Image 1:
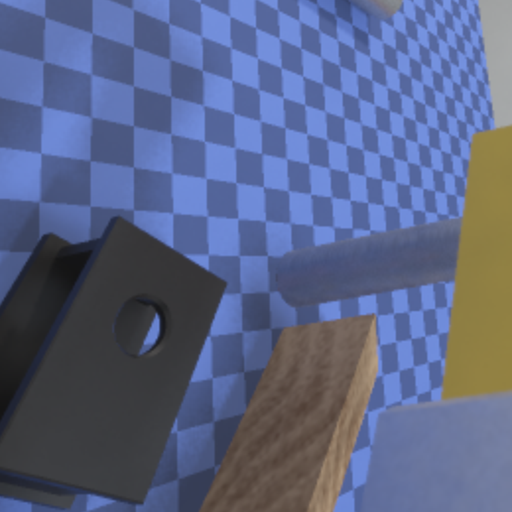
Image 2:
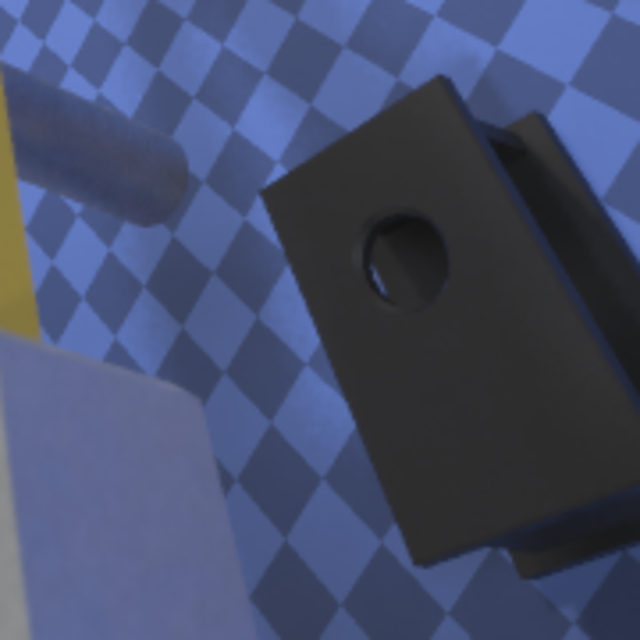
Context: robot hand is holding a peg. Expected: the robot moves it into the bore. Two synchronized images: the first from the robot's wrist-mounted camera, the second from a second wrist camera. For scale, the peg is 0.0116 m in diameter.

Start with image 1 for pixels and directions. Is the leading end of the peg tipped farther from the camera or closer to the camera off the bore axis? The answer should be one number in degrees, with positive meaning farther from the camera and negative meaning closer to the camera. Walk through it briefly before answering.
Leading end at [292, 279]
30 mm back along its center line: [427, 254]
If it were straight, that would be at [421, 255]
The difference has a component of 7.2 px farther from the camera
At about 2.69 px/mm, that's 7.2 / 2.69 = 2.7 mm
Its back end leans asin(2.7 / 30) = 5° that way, so its leading end points closer to the camera
=> -5
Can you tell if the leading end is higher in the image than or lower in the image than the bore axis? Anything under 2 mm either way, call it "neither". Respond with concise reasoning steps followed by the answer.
Leading end at [292, 279], bore at [144, 325]
Gap along the axis ≈ 41.7 mm
Pushed straight in, it lands at [141, 307]
Its miss has a component of 18.3 px up in the image
Scale that way ≈ 4.55 px/mm
Offset = 18.3 / 4.55 = 4.0 mm
=> higher
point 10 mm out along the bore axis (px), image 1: [178, 319]
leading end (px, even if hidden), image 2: [153, 181]
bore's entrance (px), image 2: [399, 259]
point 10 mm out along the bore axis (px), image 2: [350, 245]
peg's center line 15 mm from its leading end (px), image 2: [65, 143]
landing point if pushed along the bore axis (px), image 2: [374, 244]
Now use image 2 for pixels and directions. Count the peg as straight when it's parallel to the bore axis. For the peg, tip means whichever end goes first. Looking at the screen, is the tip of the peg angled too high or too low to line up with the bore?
Too low
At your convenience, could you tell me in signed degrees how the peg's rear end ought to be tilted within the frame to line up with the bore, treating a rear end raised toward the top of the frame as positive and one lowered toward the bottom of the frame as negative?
-5°
